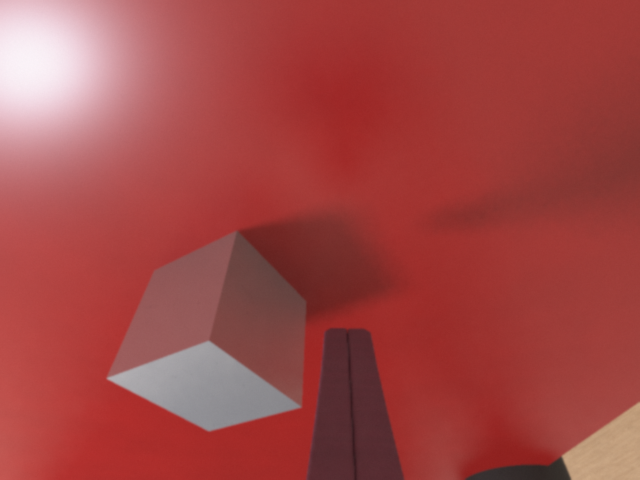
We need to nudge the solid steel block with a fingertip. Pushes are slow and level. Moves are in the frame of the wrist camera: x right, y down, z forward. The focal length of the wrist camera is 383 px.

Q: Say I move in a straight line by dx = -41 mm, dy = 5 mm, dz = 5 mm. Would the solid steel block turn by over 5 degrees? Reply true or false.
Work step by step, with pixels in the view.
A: The push goes from (347, 331) to (213, 344).
In the view, it goes mostly left.
The center of mass is at (222, 333). Projected to the push's height, it's at (213, 375).
The push's line passes above the center of mass.
Pushing left, above the center of mass, turns it counterclockwise.
Answer: true
